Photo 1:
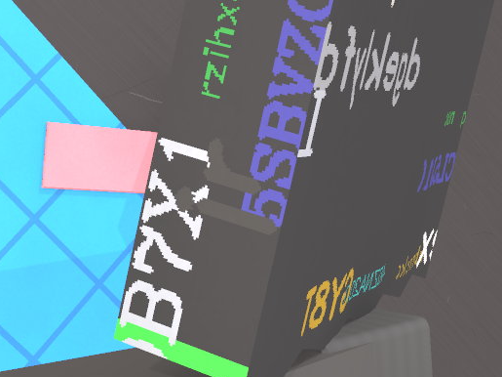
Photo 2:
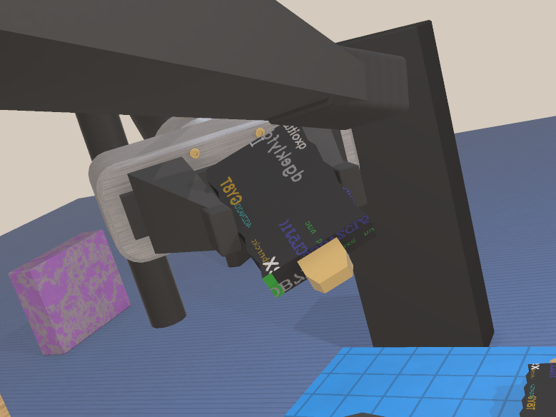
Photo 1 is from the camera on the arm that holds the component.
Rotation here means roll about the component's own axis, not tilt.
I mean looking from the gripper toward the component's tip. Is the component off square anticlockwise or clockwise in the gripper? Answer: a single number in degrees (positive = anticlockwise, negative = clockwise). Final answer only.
-18
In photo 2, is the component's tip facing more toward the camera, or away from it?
toward
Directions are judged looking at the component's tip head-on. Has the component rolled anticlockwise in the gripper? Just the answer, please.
yes
